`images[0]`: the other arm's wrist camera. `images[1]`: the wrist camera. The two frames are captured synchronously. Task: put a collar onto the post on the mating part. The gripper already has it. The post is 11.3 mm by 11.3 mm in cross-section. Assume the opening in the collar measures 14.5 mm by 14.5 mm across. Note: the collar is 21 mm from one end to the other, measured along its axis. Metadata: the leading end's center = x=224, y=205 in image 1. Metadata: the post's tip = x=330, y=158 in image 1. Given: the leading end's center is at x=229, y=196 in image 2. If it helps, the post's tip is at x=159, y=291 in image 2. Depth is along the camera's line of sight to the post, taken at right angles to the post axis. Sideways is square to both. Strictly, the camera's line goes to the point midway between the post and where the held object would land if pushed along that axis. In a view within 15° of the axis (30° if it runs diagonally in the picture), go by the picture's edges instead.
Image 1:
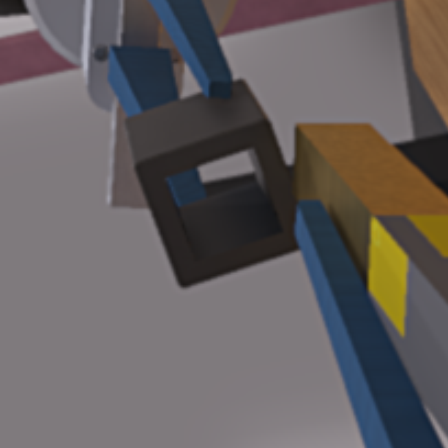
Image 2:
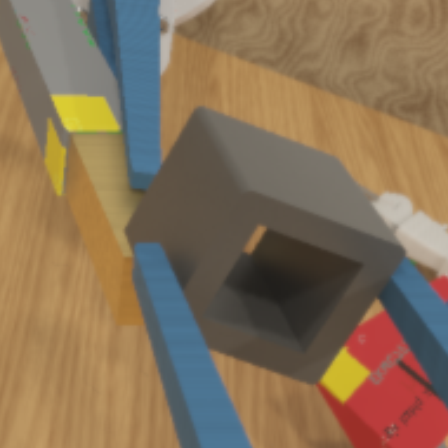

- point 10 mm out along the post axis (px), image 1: x=311, y=136
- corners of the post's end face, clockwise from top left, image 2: x=124, y=256, x=203, y=257, x=194, y=326, x=116, y=324
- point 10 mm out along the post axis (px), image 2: x=180, y=336
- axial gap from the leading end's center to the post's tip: 0.7 mm
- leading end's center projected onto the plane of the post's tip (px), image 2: x=228, y=193
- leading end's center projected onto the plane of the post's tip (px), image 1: x=225, y=207

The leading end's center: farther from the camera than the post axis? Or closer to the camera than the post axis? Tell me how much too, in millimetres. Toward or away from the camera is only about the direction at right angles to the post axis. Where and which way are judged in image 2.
closer, 9.8 mm

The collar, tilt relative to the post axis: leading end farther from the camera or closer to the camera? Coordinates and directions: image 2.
closer

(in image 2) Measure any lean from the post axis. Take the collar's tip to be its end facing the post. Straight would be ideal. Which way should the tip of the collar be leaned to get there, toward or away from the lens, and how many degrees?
Away from the lens, 2°

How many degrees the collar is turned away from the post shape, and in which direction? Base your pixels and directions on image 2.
21° clockwise

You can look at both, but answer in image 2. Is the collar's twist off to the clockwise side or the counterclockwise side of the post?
clockwise

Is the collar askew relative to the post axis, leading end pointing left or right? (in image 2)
right

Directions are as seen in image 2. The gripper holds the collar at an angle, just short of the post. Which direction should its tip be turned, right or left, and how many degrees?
Left, 2 degrees

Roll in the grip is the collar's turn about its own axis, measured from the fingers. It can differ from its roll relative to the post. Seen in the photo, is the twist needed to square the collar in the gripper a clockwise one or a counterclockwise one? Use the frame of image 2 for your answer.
It's a counterclockwise twist.

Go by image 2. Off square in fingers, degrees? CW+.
+23°

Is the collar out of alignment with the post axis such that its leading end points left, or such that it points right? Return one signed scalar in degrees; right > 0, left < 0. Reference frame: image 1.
-3

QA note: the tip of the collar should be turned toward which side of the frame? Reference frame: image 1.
Right
